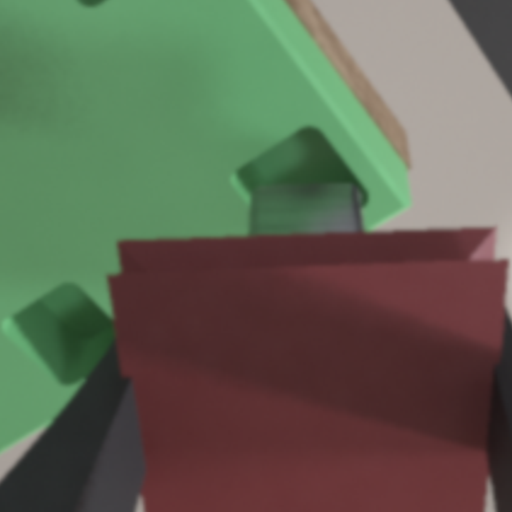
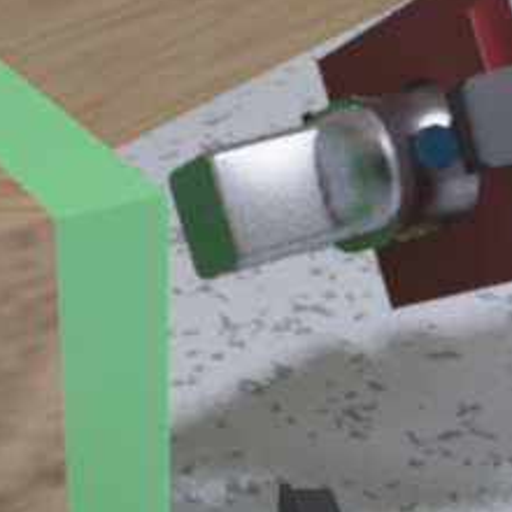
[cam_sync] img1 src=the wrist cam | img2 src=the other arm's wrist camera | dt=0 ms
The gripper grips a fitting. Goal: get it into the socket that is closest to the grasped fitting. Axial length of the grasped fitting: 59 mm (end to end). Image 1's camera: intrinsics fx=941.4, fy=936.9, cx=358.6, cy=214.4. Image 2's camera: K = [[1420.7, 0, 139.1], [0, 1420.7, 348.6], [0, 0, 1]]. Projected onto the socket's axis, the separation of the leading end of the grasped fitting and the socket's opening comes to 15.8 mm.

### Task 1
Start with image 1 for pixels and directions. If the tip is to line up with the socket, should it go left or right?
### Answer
left

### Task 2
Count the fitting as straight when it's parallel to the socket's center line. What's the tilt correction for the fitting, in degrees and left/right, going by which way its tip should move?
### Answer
3.2° right

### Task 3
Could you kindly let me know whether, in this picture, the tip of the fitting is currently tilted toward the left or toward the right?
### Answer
The tip is tilted toward the left.

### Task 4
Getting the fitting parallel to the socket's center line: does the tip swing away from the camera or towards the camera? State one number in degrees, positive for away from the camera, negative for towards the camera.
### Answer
+1.4

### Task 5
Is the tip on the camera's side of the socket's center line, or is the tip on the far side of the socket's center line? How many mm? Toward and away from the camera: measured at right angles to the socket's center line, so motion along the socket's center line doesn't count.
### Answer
far side, 1 mm

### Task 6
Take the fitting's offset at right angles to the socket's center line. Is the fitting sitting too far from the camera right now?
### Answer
Yes

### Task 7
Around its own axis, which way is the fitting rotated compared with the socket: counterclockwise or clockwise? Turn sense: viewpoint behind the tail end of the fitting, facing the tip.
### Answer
clockwise
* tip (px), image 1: [306, 228]
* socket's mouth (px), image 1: [301, 189]
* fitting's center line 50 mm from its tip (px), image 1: [313, 380]
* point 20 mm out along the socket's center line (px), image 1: [297, 231]
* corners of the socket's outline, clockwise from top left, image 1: [225, 177], [313, 119], [375, 200], [289, 253]
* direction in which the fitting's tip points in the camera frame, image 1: [-0.07, -0.50, 0.87]
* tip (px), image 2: [201, 219]
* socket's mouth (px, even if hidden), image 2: [126, 247]
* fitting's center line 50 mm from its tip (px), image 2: [422, 156]
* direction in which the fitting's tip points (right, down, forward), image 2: [-0.90, 0.28, -0.33]
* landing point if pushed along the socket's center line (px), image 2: [126, 237]
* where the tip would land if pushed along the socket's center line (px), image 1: [308, 195]

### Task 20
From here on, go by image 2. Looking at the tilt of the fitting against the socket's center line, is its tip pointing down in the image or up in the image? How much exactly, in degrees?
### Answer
down, 1.9°

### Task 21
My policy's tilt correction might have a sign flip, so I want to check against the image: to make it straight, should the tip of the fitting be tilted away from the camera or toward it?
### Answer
The tip should be tilted toward the camera.

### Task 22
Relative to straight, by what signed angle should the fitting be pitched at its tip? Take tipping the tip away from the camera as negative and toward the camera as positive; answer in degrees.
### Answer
+2.9°
